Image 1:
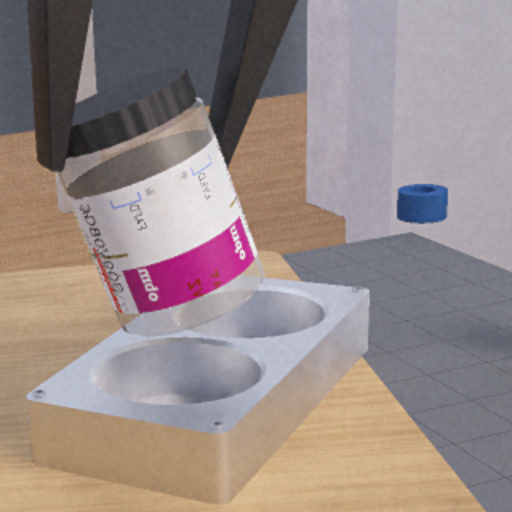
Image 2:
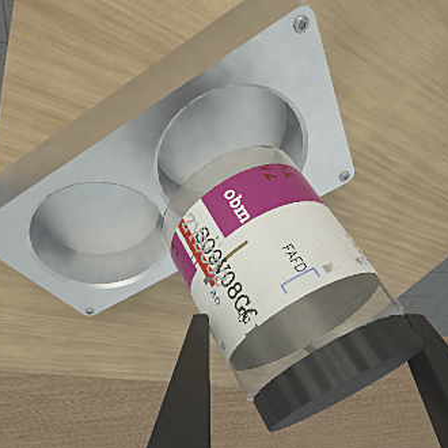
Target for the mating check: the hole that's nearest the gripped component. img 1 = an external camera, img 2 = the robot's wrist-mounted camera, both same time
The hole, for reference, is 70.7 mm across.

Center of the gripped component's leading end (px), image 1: (192, 301)
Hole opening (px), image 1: (177, 368)
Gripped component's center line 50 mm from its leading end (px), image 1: (150, 194)
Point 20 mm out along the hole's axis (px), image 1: (175, 324)
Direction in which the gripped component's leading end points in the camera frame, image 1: [0.39, 0.87, 0.32]
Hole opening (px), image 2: (231, 165)
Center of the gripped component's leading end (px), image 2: (226, 205)
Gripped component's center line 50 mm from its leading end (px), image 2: (284, 297)
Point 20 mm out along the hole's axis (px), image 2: (242, 192)
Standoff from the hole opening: 28.2 mm
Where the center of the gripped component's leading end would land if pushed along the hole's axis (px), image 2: (213, 167)
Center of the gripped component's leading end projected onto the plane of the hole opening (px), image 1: (194, 363)
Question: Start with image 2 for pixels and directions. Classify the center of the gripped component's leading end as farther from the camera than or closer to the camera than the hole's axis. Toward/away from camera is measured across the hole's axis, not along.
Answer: Closer
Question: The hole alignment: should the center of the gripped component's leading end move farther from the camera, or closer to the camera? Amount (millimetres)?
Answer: Farther, 3.3 mm
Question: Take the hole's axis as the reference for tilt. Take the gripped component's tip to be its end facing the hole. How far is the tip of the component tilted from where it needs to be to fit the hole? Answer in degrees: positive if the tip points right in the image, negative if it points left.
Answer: -11°
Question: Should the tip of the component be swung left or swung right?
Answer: It should be swung right.
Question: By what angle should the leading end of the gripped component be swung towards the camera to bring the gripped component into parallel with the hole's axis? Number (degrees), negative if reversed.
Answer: -14
